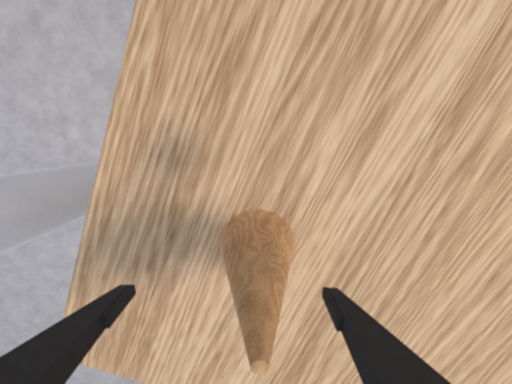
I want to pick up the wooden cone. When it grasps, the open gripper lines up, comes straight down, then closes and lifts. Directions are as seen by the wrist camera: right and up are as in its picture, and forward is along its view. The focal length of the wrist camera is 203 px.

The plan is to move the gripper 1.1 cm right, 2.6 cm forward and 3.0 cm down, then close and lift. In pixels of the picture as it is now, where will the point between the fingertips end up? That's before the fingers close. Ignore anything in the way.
[255, 320]

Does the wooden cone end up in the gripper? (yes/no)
yes
